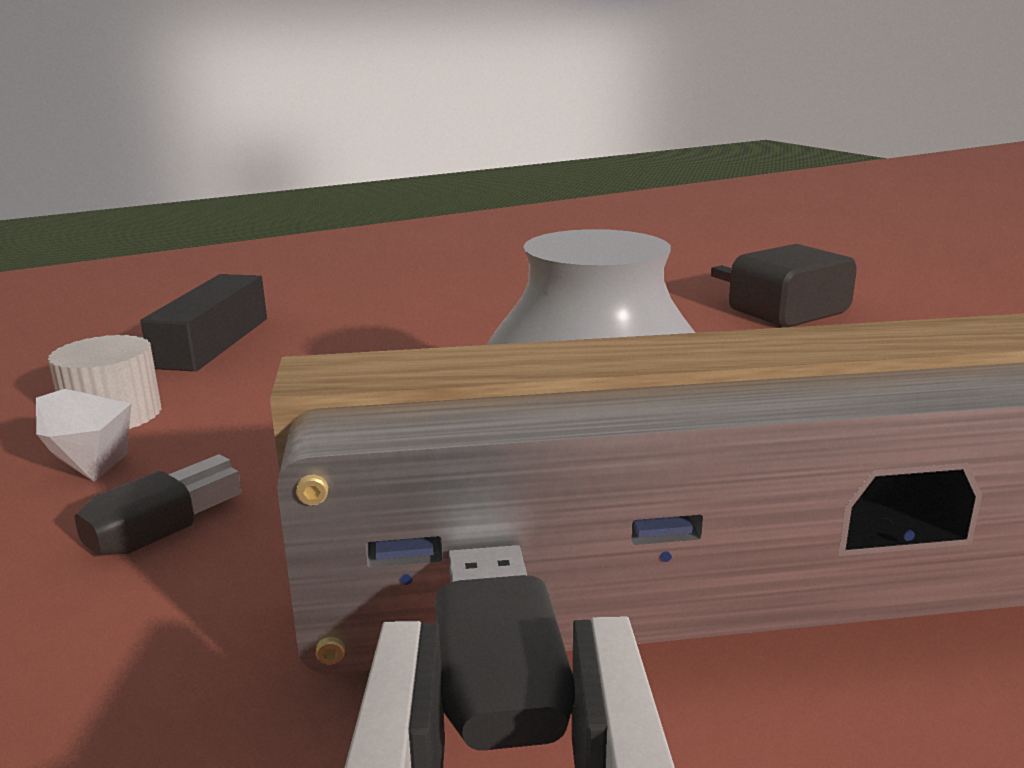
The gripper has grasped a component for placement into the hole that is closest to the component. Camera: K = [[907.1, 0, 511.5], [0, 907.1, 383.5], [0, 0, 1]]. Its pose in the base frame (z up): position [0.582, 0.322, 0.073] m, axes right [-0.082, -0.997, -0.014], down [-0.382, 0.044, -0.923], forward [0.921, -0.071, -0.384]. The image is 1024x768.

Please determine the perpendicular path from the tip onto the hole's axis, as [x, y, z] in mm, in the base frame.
[-0.7, 13.3, 1.9]
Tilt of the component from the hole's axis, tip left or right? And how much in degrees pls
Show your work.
Tip at x=484, y=558
30 mm back along its center line: x=504, y=668
If it were straight, that would be at x=507, y=679
The difference has a component of 1.8 px left
At about 7.24 px/mm, that's 1.8 / 7.24 = 0.2 mm
Its rear end leans asin(0.2 / 30) = 0° that way
=> 0°
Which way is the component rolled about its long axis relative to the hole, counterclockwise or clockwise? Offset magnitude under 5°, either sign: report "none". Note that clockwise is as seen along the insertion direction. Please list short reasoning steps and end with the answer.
Across its tip, its midline runs from x=449, y=561 to x=519, y=556
Matched to the hole, that would run from x=449, y=561 to x=519, y=556
So it's rolled about 0°
=> none
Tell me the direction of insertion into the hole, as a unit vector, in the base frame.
[1.00, 0.05, 0.00]
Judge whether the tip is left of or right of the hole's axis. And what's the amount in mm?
right, 13.2 mm
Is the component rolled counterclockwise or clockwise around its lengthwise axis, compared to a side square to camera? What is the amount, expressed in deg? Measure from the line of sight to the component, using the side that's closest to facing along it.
clockwise, 7°
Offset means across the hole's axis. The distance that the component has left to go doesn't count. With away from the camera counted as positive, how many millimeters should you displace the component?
-2.7 mm
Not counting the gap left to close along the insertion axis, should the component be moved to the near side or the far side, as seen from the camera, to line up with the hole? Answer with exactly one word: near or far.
near
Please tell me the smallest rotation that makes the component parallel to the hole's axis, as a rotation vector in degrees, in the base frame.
[0, -4, 1]
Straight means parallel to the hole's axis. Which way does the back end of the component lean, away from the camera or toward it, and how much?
Toward the camera, 4 degrees.
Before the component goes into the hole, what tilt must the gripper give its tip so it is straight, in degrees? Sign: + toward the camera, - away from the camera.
+4°
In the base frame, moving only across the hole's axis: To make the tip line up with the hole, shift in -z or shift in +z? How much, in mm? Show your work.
Move right ≈ -13.2 mm, along [0.05, -1.00, 0.05]
Move away from the camera ≈ -2.7 mm, along [0.00, -0.05, -1.00]
z: -13.2 × 0.05 + -2.7 × -1.0 = 2.0 mm
=> +z, 2.0 mm
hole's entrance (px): x=404, y=551
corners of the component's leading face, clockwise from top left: x=448, y=549, x=519, y=544, x=520, y=567, x=449, y=573
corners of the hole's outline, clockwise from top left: x=365, y=542, x=441, y=535, x=442, y=561, x=367, y=568
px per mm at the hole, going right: 6.0
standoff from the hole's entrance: 1.2 mm
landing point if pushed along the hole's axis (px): x=484, y=555
